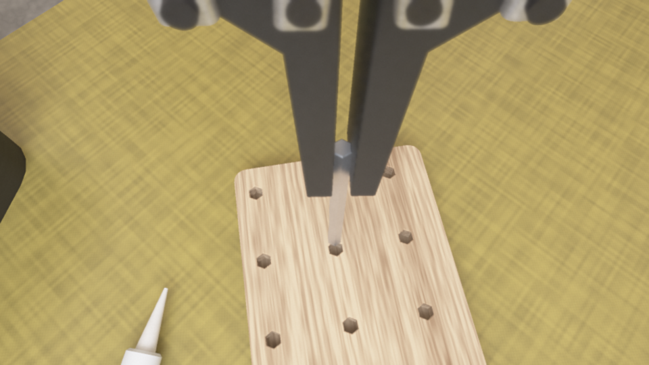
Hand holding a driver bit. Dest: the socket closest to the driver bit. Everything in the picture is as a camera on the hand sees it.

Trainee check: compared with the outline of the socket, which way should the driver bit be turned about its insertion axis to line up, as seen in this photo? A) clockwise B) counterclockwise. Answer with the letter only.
B
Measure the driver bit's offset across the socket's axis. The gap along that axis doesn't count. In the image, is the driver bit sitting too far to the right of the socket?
No
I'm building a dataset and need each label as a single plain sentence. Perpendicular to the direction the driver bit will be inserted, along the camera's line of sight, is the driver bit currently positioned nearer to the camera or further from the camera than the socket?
It is positioned further from the camera.
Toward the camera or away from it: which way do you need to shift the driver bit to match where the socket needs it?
Toward
